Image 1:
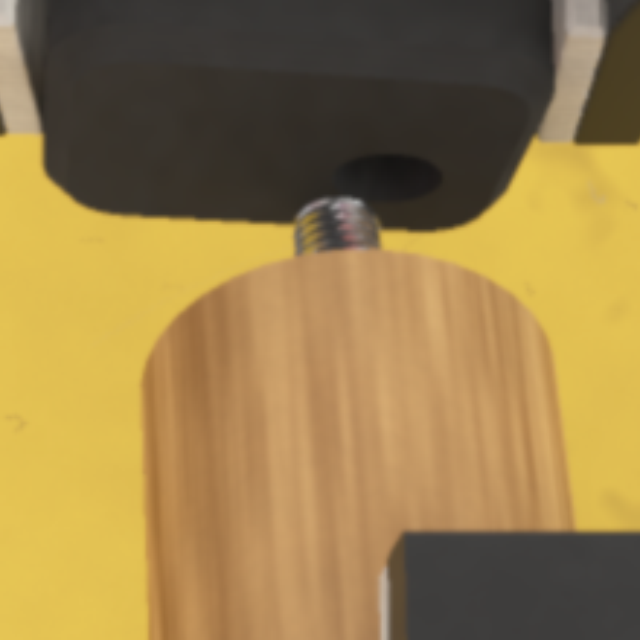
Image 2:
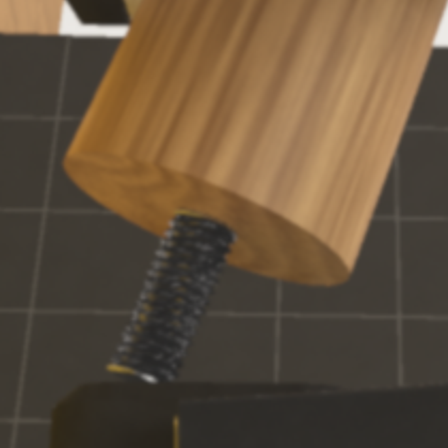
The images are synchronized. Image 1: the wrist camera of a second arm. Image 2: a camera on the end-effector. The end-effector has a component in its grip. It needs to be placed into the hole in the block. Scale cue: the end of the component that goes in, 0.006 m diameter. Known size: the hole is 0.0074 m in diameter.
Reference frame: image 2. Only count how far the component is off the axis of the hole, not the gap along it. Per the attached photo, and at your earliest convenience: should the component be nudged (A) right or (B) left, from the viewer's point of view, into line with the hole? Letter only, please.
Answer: A
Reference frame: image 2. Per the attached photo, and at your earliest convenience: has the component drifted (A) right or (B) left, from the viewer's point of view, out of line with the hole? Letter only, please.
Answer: B
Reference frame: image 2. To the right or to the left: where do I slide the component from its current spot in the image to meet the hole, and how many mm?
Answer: To the right, 4 mm
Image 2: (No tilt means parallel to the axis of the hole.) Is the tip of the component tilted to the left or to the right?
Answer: The tip is tilted to the left.
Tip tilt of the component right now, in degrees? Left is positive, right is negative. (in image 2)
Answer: +20°
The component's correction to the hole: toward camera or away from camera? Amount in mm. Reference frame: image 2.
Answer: Toward camera, 3 mm.
